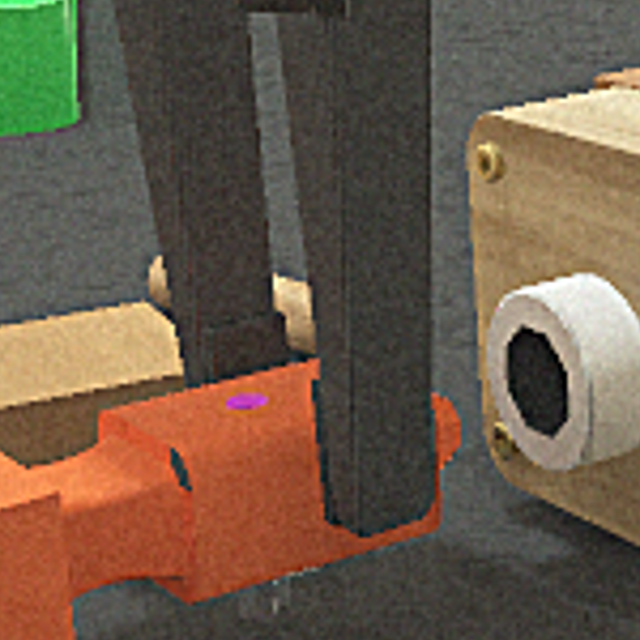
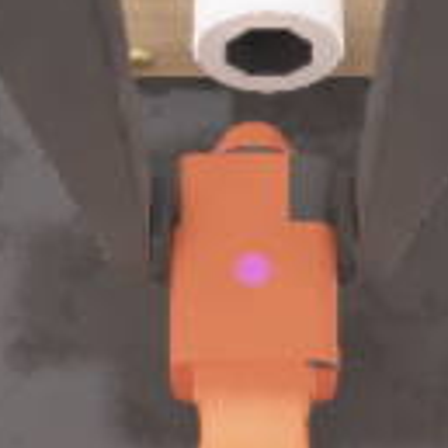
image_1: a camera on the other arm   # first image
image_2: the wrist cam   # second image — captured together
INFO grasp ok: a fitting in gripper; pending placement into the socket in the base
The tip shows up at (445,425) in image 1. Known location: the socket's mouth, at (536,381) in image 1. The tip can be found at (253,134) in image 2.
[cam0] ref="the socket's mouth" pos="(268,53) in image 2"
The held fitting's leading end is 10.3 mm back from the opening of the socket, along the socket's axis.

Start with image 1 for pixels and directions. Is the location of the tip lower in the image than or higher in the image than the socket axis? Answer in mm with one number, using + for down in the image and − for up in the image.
+1.8

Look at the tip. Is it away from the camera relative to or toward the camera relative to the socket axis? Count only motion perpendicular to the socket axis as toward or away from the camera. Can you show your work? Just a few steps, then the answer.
Image 1: tip at (445,425), socket at (536,381)
Image 2: tip at (253,134), socket at (268,53)
Let g be the gap along the axis, d the offset away from image 1's camera, and s the offset downward in image 1
s ≈ 1.8 mm
In image 1 it looks 10.2 mm out along the axis: 0.85 g + 0.53 d = 10.2
In image 2 it looks -2.0 mm across the axis (right is positive): -0.93 d + 0.37 s = -2.0
Solving: g = 10.2 mm, d = 2.9 mm
Answer: Away
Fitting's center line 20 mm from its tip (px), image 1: (274,471)
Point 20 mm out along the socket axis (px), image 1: (372,427)
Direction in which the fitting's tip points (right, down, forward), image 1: [0.81, -0.18, 0.57]
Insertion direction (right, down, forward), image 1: [0.81, -0.19, 0.56]
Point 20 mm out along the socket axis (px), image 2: (269,192)
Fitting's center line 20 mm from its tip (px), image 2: (253,276)
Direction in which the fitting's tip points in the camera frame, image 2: [0.00, -0.95, 0.33]
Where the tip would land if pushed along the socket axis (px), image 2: (253,65)
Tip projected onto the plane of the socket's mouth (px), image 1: (527,402)
